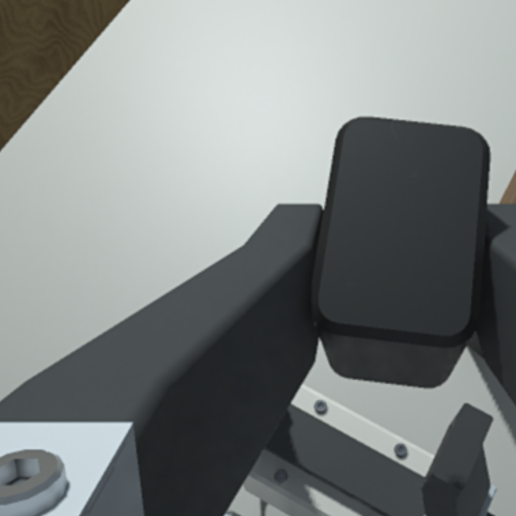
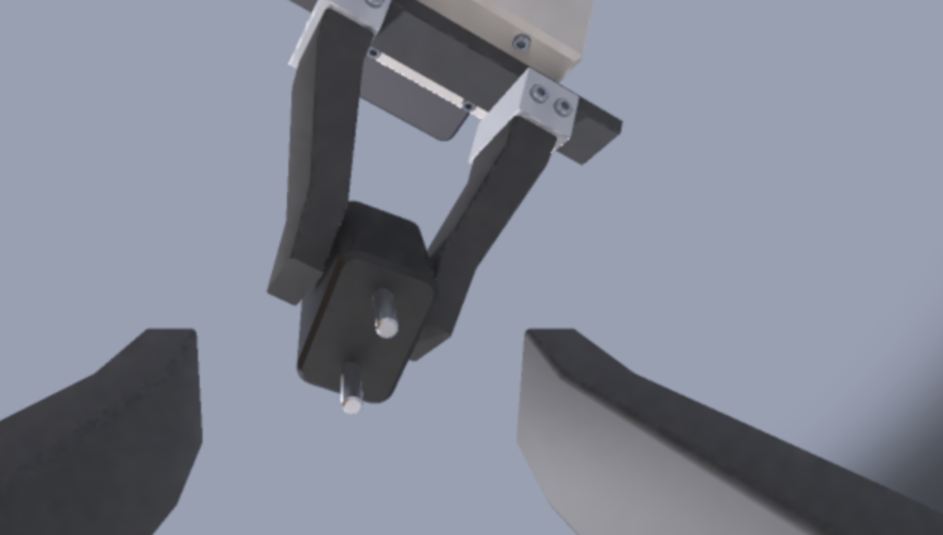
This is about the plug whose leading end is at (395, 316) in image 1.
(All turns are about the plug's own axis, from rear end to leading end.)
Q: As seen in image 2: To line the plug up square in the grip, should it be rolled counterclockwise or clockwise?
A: Clockwise
